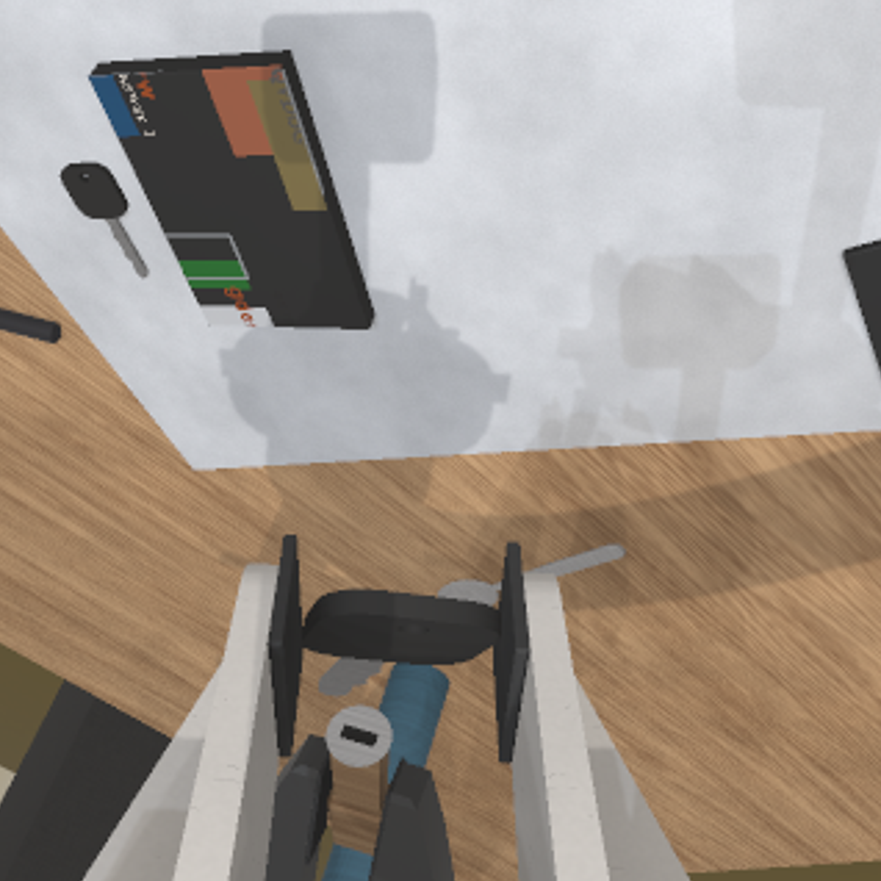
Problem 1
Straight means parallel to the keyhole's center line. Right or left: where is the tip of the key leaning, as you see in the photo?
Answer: left

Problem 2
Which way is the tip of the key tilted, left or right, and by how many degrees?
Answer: Left, 13 degrees

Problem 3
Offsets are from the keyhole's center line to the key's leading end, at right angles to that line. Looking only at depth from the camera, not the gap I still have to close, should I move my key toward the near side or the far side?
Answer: Toward the near side.

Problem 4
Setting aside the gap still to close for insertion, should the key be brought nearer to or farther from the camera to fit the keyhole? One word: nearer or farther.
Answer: nearer

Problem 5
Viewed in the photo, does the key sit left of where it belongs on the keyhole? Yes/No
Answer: Yes

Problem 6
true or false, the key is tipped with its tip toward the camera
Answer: false

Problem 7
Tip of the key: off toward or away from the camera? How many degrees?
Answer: Away, 15°

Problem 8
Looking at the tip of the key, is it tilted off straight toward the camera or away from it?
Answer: Away

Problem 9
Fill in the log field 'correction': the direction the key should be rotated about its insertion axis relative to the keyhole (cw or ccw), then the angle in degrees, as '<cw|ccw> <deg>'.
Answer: cw 17

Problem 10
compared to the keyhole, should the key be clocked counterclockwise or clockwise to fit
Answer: clockwise

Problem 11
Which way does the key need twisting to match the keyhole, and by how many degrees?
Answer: Clockwise, 17°
